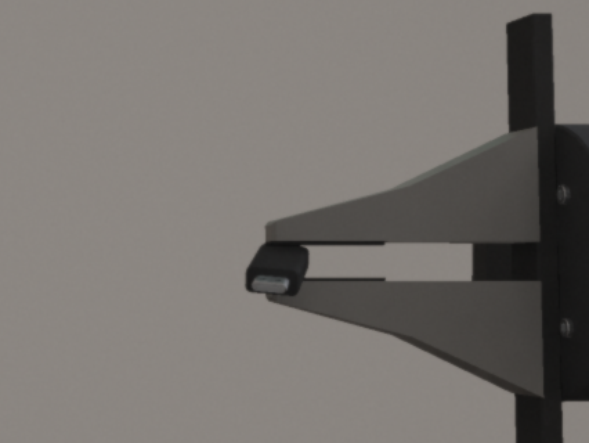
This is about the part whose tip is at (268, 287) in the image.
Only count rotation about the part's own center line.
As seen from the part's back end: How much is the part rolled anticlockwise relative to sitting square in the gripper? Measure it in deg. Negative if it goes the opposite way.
5
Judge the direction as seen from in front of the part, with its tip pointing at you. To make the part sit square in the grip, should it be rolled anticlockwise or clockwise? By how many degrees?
5° anticlockwise
